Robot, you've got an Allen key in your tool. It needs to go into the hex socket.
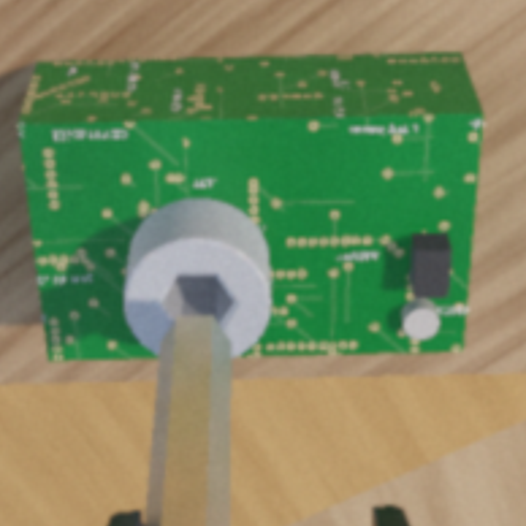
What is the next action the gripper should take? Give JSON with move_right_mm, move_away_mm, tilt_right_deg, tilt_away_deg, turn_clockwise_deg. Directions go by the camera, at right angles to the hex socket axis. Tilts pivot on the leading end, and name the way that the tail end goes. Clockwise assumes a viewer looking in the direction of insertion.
{"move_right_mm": 0.0, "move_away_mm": -0.2, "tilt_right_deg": 0, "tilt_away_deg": 0, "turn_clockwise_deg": 0}
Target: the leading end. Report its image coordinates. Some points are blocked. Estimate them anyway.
[196, 340]
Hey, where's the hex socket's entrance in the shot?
[197, 305]
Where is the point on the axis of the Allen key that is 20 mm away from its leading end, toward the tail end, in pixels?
[191, 423]
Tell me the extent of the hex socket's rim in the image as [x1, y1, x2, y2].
[162, 277, 231, 332]
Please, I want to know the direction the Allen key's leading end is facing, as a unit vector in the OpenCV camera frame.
[-0.01, -0.59, 0.81]
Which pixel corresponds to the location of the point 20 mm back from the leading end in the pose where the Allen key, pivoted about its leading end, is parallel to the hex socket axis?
[192, 423]
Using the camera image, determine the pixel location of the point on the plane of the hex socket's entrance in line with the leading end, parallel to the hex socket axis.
[197, 306]
